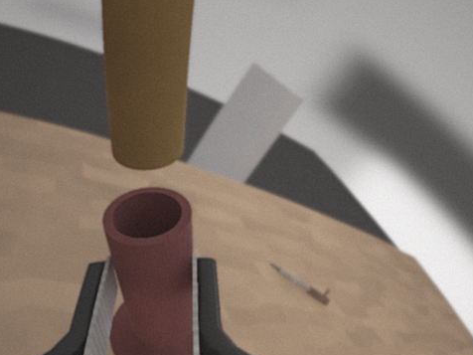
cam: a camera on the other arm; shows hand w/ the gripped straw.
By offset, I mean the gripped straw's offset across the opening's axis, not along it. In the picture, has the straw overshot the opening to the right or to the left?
It has overshot to the right.
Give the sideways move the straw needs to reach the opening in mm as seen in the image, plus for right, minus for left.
-1.3 mm
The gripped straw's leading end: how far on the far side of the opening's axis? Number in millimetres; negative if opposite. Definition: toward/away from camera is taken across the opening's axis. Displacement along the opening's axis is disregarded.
-2.8
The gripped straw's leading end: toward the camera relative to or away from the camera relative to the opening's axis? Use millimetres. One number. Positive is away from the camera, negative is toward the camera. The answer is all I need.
-2.8
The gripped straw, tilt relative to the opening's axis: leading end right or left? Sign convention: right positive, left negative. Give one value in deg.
-3.2
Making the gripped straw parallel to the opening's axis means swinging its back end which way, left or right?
left
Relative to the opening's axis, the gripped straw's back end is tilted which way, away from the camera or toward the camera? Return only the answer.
toward
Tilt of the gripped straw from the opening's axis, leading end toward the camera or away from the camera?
away
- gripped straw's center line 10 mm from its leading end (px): (146, 84)
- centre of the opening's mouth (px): (146, 213)
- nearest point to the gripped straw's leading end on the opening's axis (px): (137, 140)
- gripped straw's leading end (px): (147, 148)
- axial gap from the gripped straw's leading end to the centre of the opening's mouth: 14.1 mm
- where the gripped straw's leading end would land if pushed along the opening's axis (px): (155, 223)
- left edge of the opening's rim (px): (111, 219)
